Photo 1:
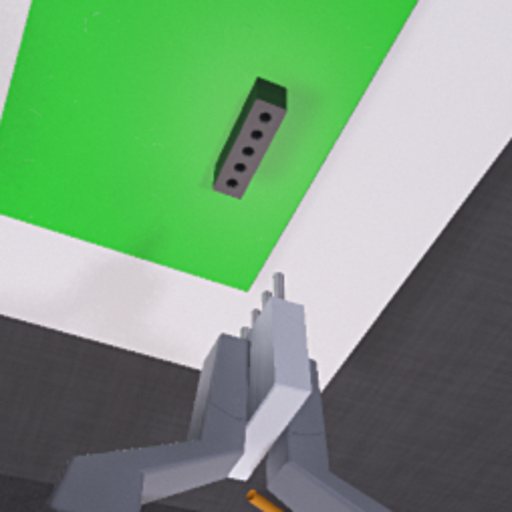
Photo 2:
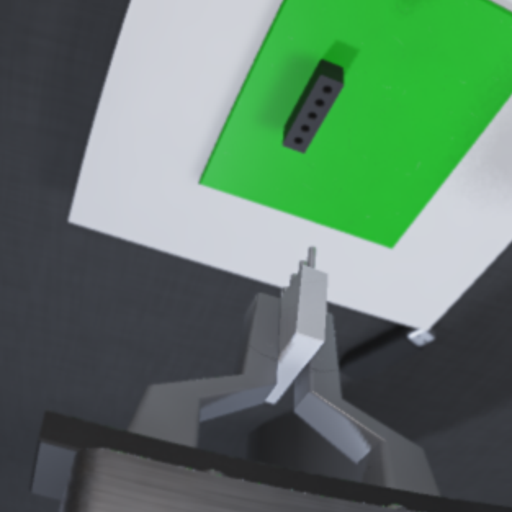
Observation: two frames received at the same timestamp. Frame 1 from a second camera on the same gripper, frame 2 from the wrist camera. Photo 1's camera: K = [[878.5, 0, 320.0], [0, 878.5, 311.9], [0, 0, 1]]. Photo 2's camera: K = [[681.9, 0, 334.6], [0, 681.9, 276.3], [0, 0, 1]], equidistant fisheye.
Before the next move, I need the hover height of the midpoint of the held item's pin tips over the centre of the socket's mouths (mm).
58 mm

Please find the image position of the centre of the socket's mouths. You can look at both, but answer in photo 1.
x=248, y=151

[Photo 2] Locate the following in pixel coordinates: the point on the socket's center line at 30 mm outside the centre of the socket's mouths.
x=310, y=182

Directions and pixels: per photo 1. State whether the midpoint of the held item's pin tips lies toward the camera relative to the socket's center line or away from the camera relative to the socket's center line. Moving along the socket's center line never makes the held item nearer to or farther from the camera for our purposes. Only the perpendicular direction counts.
Toward

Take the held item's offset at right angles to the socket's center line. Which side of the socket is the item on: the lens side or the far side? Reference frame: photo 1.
the lens side

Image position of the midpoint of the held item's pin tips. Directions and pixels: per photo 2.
x=294, y=276

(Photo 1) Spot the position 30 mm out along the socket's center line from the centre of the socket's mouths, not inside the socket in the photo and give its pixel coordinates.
x=244, y=235

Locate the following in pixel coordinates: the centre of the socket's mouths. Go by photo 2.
x=312, y=116

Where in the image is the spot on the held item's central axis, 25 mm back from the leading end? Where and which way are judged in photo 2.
x=285, y=361

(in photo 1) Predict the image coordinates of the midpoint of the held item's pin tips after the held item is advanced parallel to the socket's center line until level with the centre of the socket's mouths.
x=261, y=132

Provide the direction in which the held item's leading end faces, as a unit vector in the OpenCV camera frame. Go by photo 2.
[0.04, -0.73, 0.68]

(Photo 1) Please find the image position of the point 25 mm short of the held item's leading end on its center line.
x=259, y=423

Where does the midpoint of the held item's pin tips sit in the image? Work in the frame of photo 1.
x=255, y=312

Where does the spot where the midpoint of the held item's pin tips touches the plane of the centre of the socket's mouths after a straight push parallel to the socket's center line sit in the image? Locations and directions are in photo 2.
x=301, y=130
